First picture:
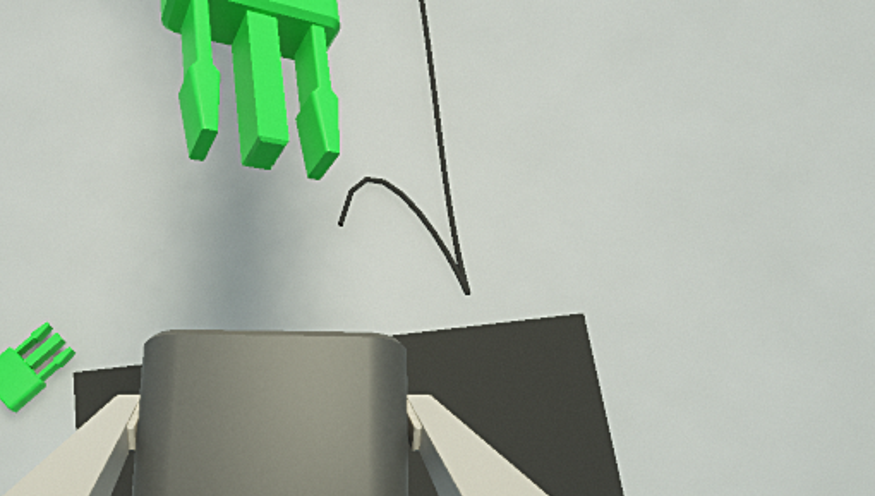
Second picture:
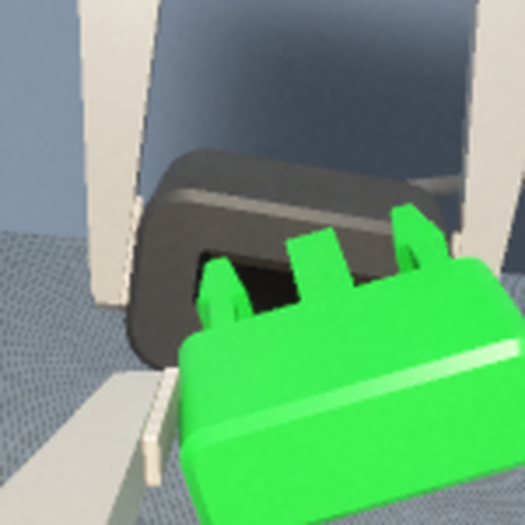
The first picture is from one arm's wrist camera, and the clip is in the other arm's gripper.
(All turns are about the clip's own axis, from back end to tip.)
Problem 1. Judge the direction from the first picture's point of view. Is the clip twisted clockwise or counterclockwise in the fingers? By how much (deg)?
14° clockwise
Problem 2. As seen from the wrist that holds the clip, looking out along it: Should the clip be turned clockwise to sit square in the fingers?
Yes
